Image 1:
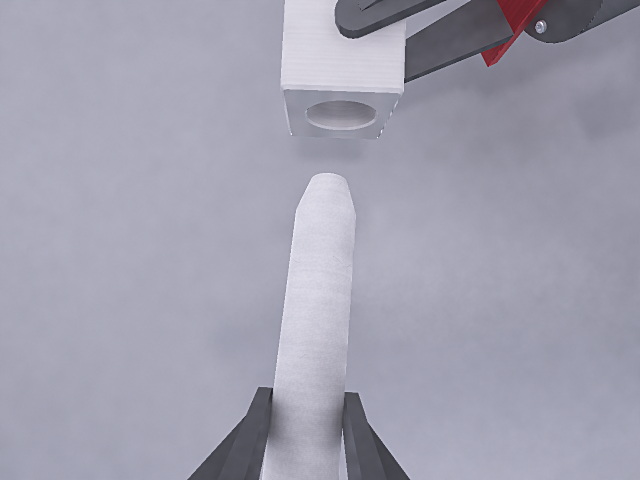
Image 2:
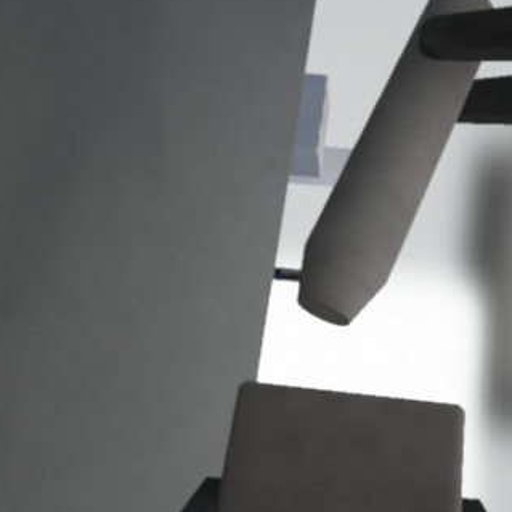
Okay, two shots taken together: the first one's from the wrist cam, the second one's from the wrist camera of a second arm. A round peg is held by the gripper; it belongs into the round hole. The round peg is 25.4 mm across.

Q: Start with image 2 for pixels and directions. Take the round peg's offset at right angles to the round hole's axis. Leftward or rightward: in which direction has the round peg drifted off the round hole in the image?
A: Leftward
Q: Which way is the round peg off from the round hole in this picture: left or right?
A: left
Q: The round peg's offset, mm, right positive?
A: -13.1 mm
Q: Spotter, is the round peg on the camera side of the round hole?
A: No
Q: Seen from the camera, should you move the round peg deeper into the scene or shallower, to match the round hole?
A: Shallower
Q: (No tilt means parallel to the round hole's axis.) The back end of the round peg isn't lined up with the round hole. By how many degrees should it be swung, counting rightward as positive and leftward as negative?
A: -16°
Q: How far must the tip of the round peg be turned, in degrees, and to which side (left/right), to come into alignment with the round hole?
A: 16 degrees, right
